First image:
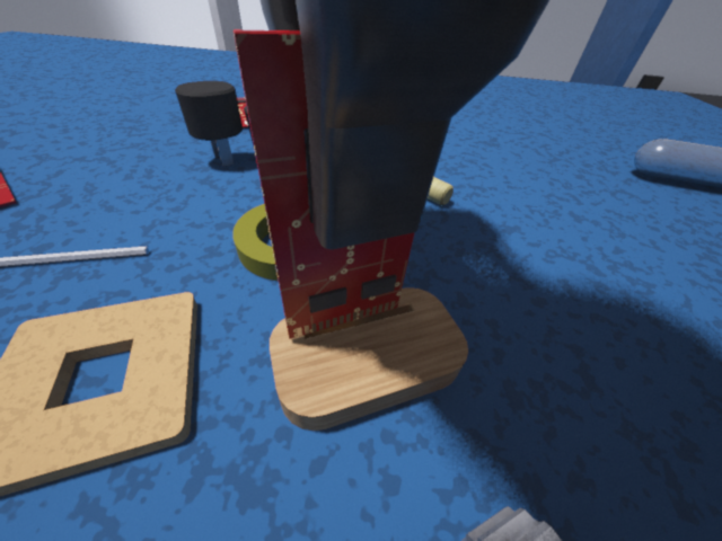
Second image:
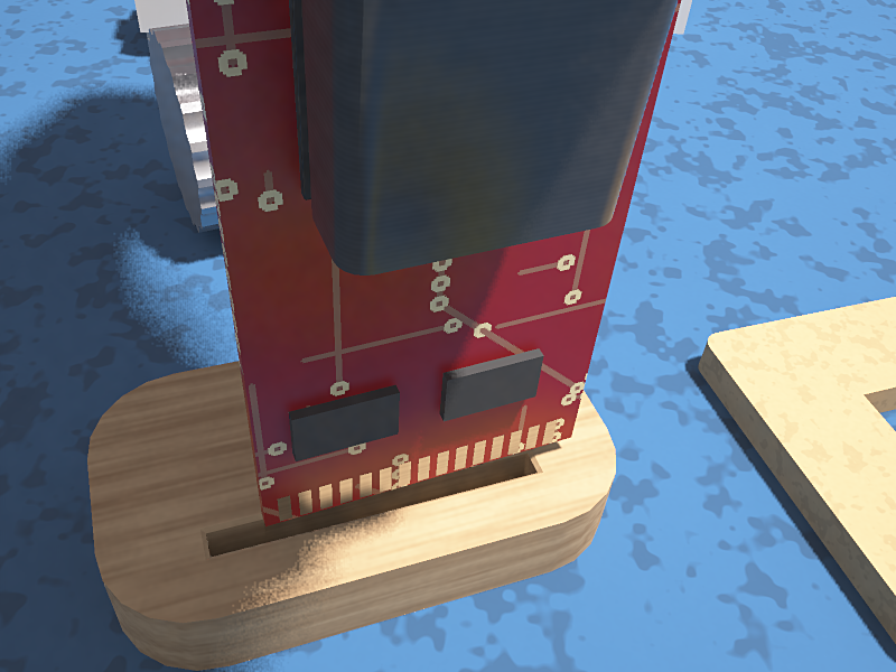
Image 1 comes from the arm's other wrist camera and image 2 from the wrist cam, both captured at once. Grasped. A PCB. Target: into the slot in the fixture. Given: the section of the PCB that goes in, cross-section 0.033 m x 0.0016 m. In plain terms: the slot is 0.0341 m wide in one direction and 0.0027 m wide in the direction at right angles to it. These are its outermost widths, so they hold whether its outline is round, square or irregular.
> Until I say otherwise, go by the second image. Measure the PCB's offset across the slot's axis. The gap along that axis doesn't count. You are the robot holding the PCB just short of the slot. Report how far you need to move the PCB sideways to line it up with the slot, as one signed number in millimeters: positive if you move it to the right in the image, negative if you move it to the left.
-4.5 mm
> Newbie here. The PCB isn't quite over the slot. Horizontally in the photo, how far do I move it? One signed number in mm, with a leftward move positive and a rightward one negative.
+4.5 mm
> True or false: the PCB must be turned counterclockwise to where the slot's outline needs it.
False
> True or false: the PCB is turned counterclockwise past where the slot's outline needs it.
True
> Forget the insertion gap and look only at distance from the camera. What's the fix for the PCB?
Move it toward the camera.
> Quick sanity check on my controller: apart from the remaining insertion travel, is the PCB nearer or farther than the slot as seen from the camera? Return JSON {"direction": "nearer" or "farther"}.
{"direction": "farther"}
